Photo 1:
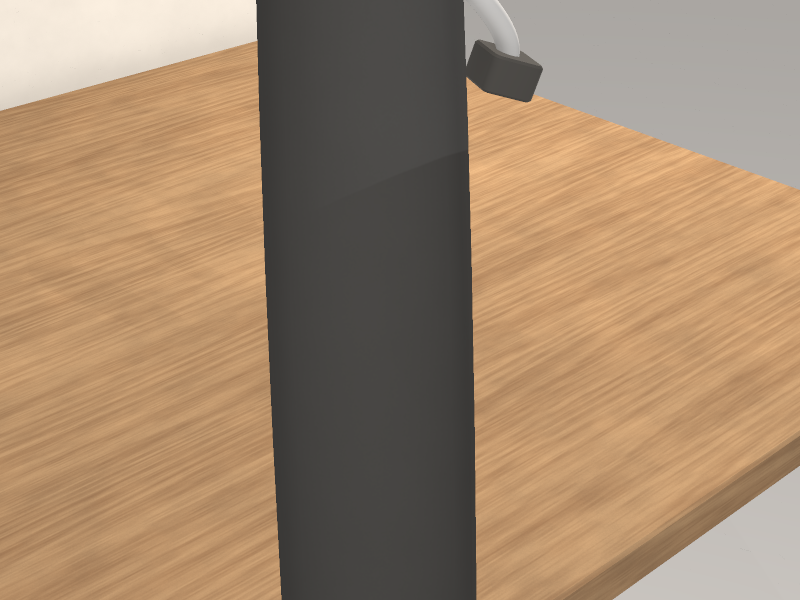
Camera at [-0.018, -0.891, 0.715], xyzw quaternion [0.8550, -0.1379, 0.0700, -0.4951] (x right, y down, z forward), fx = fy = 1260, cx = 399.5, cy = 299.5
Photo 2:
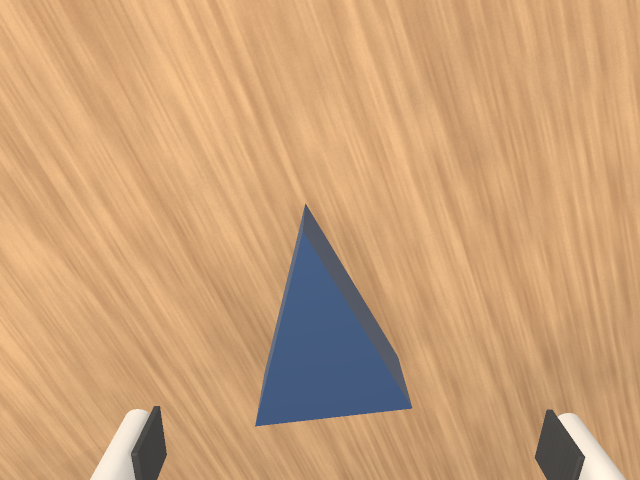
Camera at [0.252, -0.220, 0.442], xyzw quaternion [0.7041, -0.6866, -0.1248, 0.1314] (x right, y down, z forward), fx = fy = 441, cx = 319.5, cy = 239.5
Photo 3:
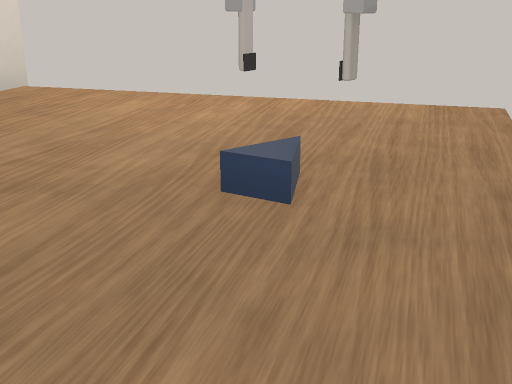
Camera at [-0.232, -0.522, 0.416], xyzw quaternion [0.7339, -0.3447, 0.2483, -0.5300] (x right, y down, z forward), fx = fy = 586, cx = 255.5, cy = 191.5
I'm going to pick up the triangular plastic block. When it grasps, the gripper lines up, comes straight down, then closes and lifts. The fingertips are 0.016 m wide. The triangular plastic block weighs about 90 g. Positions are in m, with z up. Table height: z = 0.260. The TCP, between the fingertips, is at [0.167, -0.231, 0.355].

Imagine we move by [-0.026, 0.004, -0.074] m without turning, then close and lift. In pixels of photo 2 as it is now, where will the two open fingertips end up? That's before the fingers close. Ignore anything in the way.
[218, 346] and [438, 349]

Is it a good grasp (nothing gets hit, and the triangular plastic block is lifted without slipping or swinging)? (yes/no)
yes

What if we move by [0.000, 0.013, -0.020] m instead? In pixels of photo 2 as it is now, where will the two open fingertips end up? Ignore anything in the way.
[140, 378] and [464, 381]

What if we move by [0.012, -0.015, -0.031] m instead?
[240, 323] and [547, 327]

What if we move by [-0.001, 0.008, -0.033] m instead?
[172, 354] and [465, 357]
